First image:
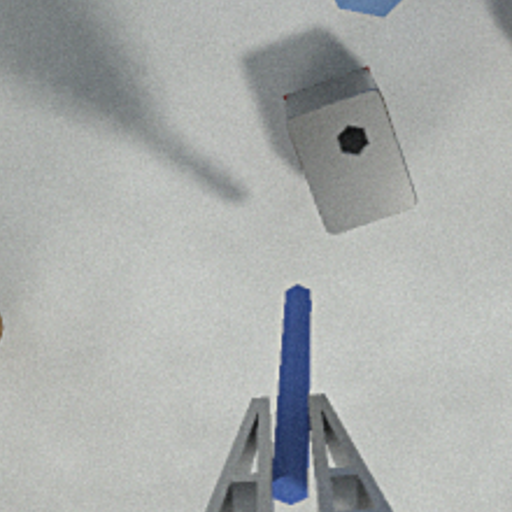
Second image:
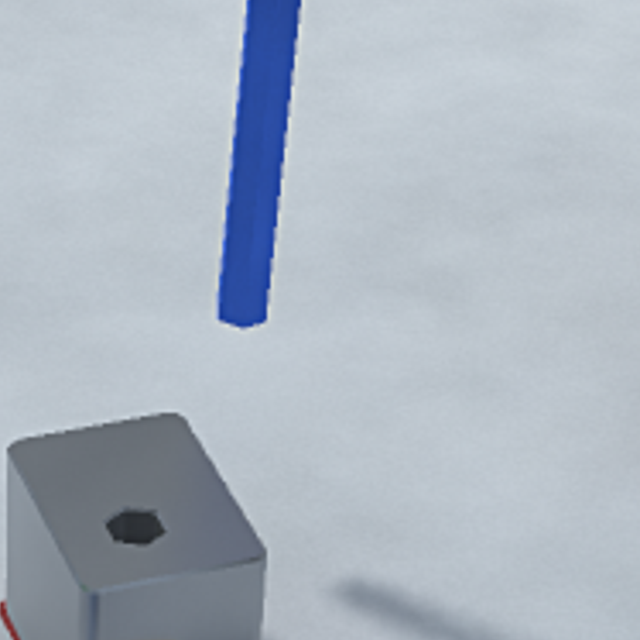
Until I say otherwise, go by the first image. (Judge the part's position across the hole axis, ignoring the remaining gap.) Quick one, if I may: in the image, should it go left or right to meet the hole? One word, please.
right
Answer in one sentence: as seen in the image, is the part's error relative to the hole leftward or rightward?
Its error is leftward.
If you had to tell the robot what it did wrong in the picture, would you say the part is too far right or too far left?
I'd say it's too far left.
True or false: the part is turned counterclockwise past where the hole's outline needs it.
False
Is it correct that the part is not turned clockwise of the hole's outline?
No
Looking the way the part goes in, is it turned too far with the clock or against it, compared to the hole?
With it
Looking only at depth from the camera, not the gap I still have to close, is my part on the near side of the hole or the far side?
It's on the far side.
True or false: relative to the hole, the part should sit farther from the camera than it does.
False
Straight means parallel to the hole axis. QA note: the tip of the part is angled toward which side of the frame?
Right
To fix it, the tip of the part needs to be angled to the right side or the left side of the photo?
It needs to be angled to the left side.
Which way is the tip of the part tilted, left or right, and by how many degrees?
Right, 2.4 degrees
